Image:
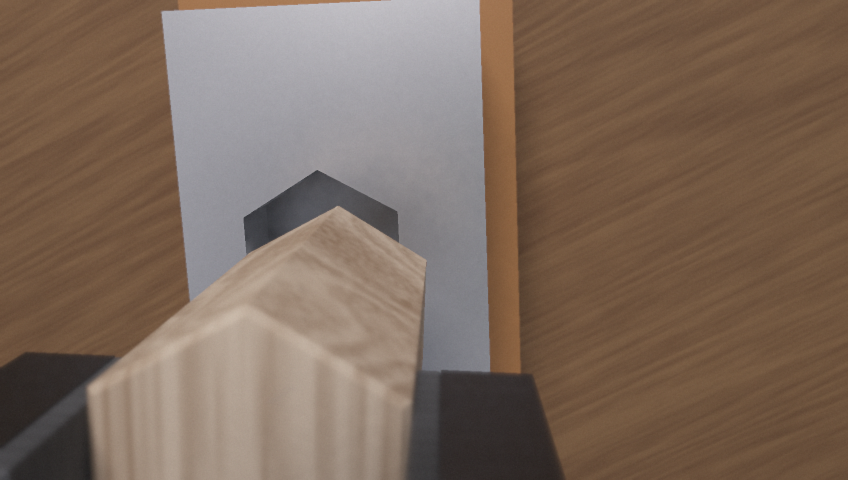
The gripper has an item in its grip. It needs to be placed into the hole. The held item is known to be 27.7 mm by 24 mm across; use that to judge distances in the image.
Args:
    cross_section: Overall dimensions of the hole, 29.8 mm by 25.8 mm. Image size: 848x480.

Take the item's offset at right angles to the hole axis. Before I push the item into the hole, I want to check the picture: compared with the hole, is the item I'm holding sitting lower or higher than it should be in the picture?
lower

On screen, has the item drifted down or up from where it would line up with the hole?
Down

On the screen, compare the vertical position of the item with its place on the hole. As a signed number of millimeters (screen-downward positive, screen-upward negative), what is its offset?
+1.9 mm

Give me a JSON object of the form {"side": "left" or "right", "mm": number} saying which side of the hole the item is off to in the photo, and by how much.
{"side": "right", "mm": 5.5}

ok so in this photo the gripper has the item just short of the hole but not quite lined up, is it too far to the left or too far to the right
too far to the right

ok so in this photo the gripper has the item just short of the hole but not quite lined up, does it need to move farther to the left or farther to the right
farther to the left

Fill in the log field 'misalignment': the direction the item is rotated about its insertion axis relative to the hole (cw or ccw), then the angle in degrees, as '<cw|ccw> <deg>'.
cw 5

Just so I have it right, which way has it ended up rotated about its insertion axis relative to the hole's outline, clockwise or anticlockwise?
Clockwise
